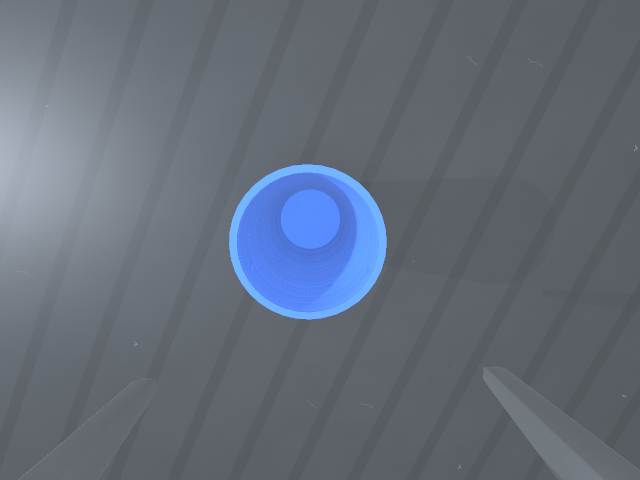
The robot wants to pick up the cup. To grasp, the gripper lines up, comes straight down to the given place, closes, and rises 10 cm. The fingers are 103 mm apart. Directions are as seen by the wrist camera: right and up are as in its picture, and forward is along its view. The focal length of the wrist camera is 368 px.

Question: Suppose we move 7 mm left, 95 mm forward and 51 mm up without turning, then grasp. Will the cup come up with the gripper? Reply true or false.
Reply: true

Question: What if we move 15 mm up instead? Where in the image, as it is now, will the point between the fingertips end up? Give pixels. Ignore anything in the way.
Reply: (320, 329)

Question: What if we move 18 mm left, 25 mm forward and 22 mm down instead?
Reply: (273, 412)
